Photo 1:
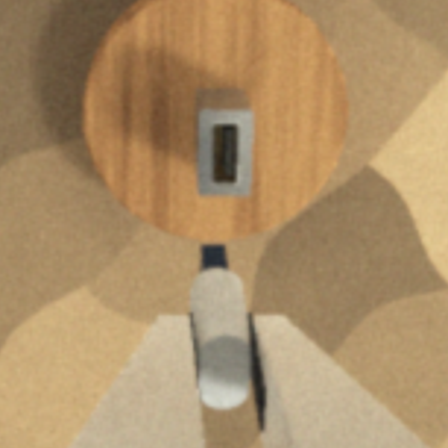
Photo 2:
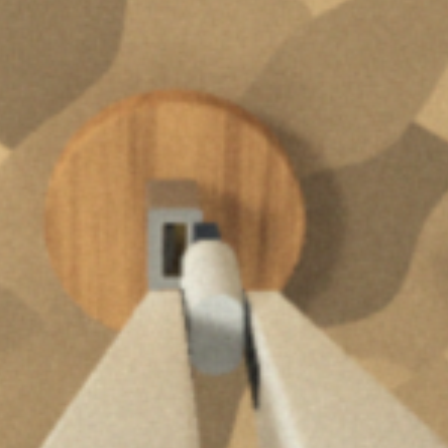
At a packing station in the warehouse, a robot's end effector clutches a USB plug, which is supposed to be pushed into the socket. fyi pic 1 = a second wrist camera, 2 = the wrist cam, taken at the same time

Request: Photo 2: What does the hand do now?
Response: Tilt the USB plug's back end 3° away from the camera, pivoting on its tip. Shift the USB plug 5.7 mm left and 12.4 mm away from the camera. Then push it straight in.
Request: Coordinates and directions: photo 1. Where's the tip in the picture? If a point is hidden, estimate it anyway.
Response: (211, 273)
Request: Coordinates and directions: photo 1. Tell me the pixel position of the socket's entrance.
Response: (225, 153)
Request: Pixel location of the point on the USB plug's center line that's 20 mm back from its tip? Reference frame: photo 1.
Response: (218, 329)
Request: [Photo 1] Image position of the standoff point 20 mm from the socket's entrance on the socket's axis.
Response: (232, 187)
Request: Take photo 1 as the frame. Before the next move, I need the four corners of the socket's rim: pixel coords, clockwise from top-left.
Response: (213, 123), (239, 123), (237, 183), (211, 183)
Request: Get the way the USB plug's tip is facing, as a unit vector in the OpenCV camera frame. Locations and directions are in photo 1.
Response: [0.00, -0.45, 0.89]
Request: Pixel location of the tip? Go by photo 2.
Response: (204, 253)
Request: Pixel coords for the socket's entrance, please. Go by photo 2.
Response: (174, 250)
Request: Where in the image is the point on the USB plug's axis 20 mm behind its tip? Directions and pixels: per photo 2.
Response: (211, 299)
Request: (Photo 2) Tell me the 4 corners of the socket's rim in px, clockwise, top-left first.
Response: (162, 222), (188, 222), (186, 278), (161, 278)
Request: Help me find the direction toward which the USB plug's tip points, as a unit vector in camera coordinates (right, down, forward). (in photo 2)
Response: [0.00, -0.35, 0.94]
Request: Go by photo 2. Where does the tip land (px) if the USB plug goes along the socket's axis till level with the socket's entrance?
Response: (196, 192)
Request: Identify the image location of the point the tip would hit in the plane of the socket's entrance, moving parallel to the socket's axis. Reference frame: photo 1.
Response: (203, 213)
